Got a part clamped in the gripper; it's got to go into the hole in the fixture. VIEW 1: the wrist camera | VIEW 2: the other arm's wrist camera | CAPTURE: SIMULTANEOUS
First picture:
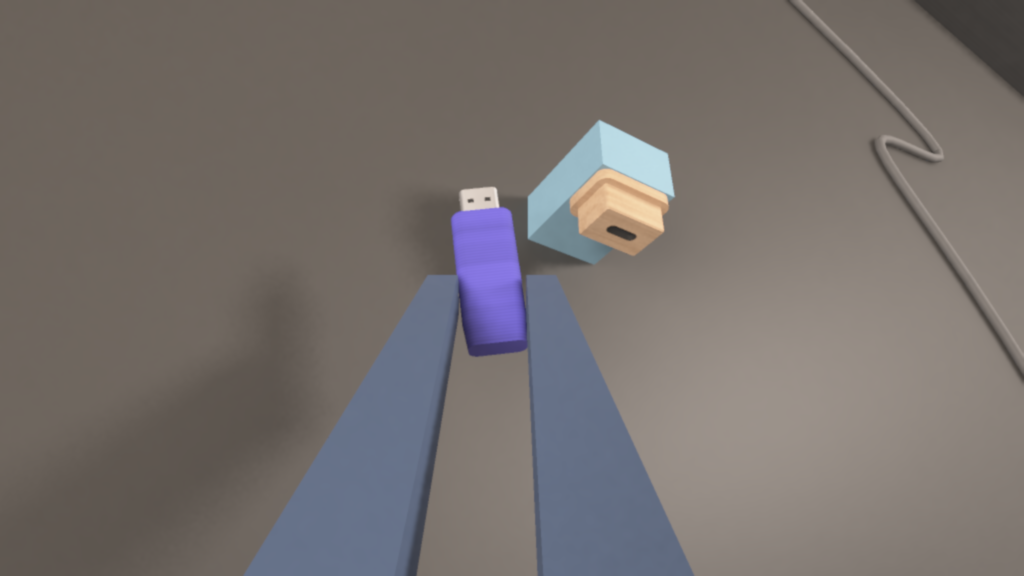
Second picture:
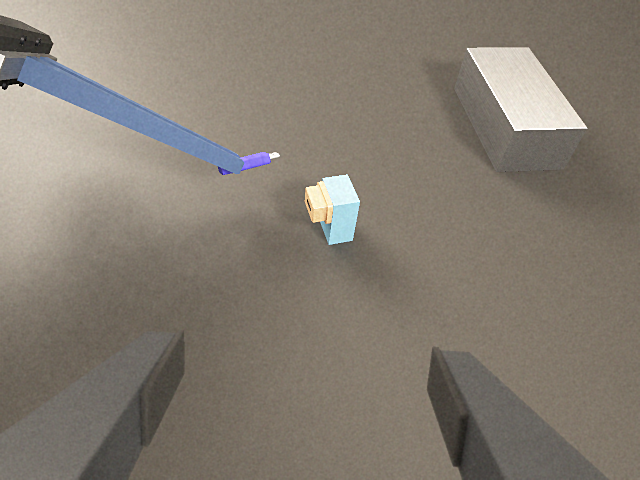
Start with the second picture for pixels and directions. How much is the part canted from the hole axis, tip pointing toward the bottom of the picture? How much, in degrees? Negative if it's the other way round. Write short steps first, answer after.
Tip at (277, 154)
30 mm back along its center line: (232, 166)
If it were straight, that would be at (230, 161)
The difference has a component of 5.9 px toward the bottom of the picture
At about 1.63 px/mm, that's 5.9 / 1.63 = 3.6 mm
Its tail end leans asin(3.6 / 30) = 7° that way, so its tip points toward the top of the picture
Answer: -7

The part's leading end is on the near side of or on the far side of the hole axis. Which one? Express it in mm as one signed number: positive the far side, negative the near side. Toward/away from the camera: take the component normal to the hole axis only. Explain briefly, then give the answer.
The second picture: tip at (277, 154), hole at (308, 204)
The first picture: tip at (477, 191), hole at (621, 233)
Let g be the gap along the axis, d the offset away from the second picture's camera, and s the offset downward in the second picture
s ≈ -33.1 mm
In the second picture it looks 14.7 mm out along the axis: 0.98 g + 0.22 d + 0.01 s = 14.7
In the first picture it looks -30.0 mm across the axis (right is positive): -1.0 d + 0.05 s = -30.0
Solving: g = 9.0 mm, d = 28.3 mm
Answer: 28.3

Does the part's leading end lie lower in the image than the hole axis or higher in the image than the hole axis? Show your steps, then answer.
Tip at (277, 154), hole at (308, 204)
Gap along the axis ≈ 9.1 mm
Pushed straight in, it lands at (291, 152)
Its miss has a component of 54.0 px toward the top of the picture
Scale that way ≈ 1.63 px/mm
Offset = 54.0 / 1.63 = 33.1 mm
Answer: higher

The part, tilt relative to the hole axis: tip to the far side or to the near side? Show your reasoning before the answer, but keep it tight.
If it were straight, the part would be seen about 80° from end-on
It's seen about 73° from end-on
Its tail end leans 80 - 73 = 7° to the near side, so its tip points to the far side
Answer: far side

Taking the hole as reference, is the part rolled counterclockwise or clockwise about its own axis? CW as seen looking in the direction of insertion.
counterclockwise

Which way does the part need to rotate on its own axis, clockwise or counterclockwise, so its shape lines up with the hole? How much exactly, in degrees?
31° clockwise

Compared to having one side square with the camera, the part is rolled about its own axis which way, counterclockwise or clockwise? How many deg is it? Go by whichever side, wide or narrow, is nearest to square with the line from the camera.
Hard to tell from this view: somewhere between 25° clockwise and 11° counterclockwise. I'd look again from closer, or from another side.
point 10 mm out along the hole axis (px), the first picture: (624, 264)
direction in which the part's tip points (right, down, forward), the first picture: [-0.13, -0.86, 0.49]
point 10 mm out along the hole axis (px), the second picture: (292, 207)
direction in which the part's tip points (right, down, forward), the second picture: [0.91, -0.29, 0.31]
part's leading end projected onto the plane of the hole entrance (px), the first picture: (479, 161)

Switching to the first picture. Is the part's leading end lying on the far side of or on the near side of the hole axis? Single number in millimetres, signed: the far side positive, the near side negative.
-27.8

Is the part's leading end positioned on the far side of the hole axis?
no
